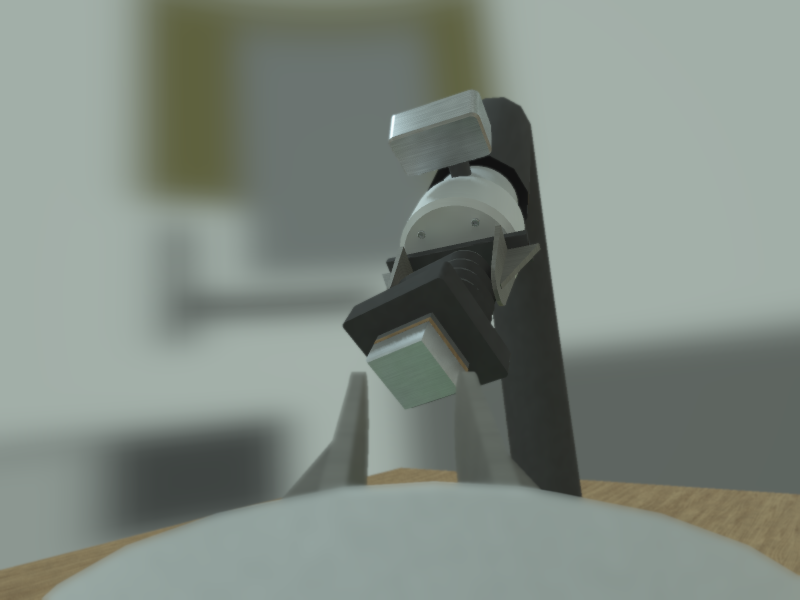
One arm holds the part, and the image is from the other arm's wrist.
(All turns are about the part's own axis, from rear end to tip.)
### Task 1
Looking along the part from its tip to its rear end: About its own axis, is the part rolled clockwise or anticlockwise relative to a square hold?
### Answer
Anticlockwise

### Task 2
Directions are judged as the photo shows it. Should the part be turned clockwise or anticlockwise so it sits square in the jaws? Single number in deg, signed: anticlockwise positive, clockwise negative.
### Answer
-16

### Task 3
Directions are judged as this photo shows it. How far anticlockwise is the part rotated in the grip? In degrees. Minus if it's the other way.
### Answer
+16
